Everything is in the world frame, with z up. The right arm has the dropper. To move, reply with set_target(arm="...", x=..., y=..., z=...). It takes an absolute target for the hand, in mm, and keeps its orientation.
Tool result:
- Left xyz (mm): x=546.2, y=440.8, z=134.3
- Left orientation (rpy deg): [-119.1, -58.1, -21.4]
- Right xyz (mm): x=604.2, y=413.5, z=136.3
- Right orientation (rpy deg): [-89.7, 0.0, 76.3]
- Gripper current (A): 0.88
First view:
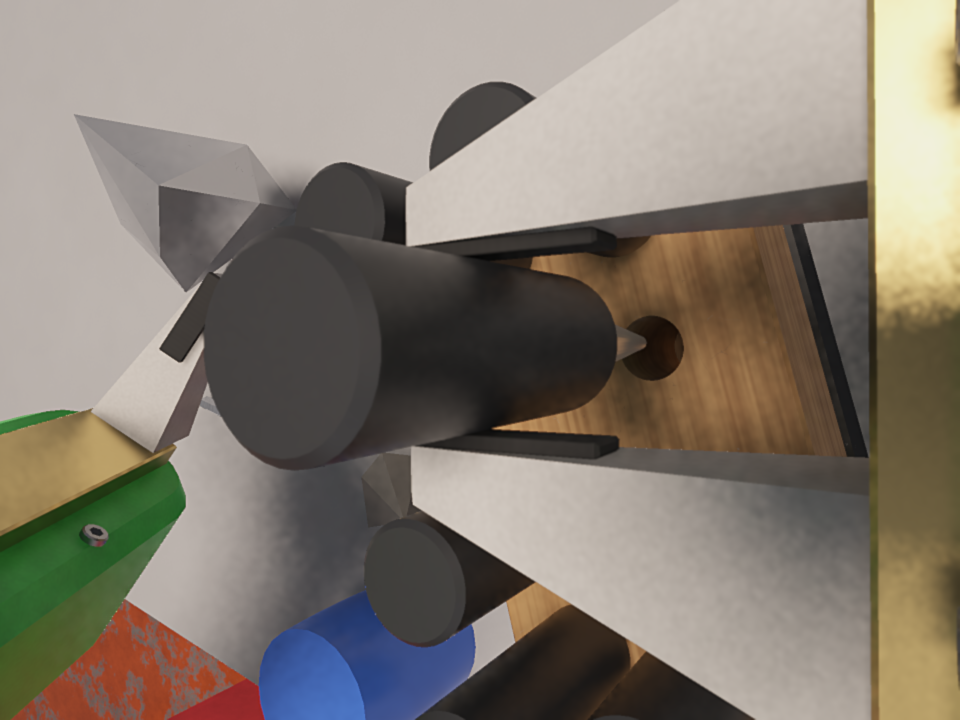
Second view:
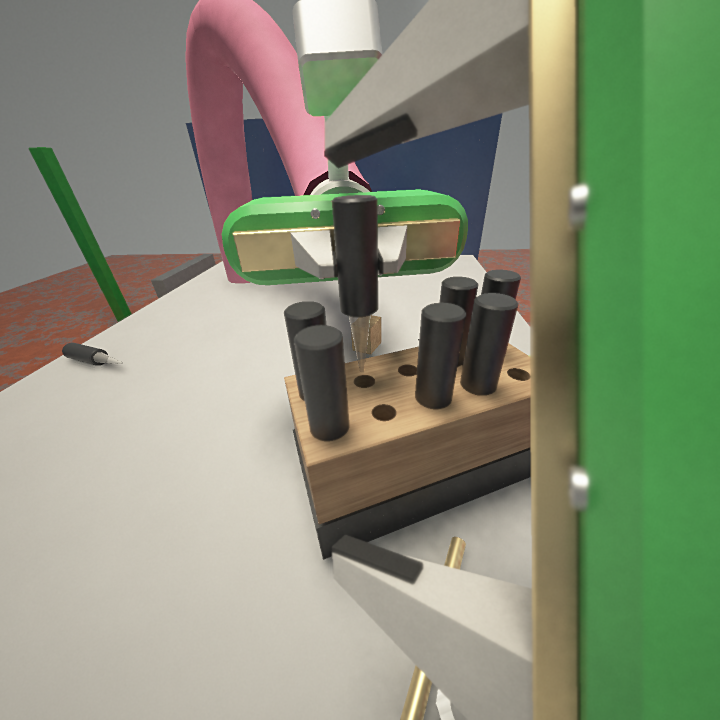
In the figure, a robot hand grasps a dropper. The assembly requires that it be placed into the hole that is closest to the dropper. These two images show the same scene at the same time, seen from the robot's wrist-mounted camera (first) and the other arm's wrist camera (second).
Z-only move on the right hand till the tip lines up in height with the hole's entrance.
set_target(arm="right", x=604.2, y=413.5, z=129.8)
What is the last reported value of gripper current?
0.88 A
